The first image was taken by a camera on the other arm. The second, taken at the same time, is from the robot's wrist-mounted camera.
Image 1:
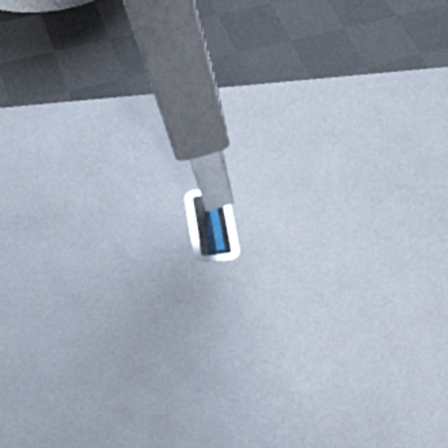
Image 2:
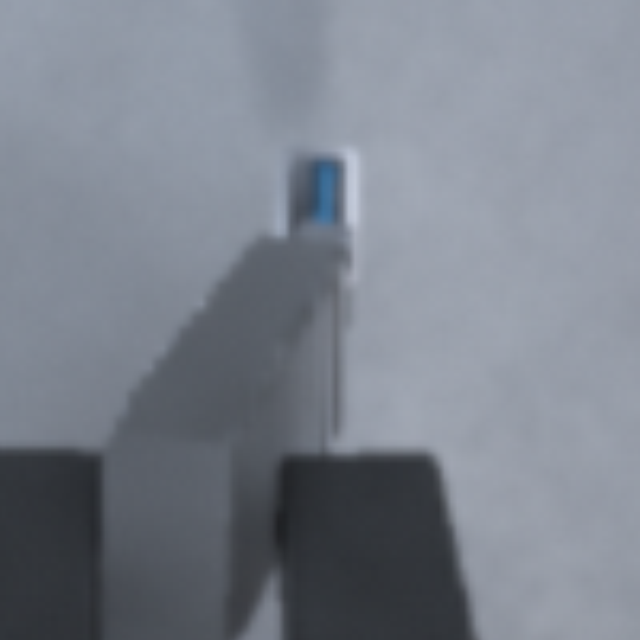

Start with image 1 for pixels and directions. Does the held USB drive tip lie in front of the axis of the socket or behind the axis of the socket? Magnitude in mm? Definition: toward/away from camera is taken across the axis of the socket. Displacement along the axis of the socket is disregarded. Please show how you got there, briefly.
Image 1: leading end at (215, 182), socket at (211, 224)
Image 2: leading end at (323, 289), socket at (316, 221)
Let g be the gap along the axis, d the offset away from image 1's camera, and s the offset to the right in image 1
s ≈ 0.2 mm
In image 1 it looks 6.4 mm out along the axis: 0.61 g + 0.79 d = 6.4
In image 2 it looks 5.9 mm out along the axis: 0.42 g - 0.86 d + 0.3 s = 5.9
Solving: g = 11.8 mm, d = -1.0 mm
Answer: 1.0 mm in front
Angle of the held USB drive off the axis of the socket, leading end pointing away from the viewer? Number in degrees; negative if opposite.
-7
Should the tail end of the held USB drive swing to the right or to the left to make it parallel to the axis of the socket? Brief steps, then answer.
Leading end at (215, 182)
30 mm back along its center line: (165, 14)
If it were straight, that would be at (224, 27)
The difference has a component of 59.7 px to the left
At about 7.75 px/mm, that's 59.7 / 7.75 = 7.7 mm
Its tail end leans asin(7.7 / 30) = 15° that way, so its leading end points to the right
Answer: Right
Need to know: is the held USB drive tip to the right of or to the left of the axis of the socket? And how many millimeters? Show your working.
Leading end at (215, 182), socket at (211, 224)
Gap along the axis ≈ 11.8 mm
Pushed straight in, it lands at (212, 229)
Its miss has a component of 1.2 px to the right
Scale that way ≈ 6.0 px/mm
Offset = 1.2 / 6.0 = 0.2 mm
Answer: 0.2 mm right
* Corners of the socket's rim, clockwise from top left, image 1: (191, 196), (221, 193), (232, 253), (201, 256)
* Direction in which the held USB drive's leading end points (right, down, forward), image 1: [0.26, 0.58, 0.77]
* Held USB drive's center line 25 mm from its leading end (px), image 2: (264, 390)
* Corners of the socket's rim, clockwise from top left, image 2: (289, 157), (347, 157), (341, 283), (285, 282)
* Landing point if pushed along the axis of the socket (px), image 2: (315, 231)
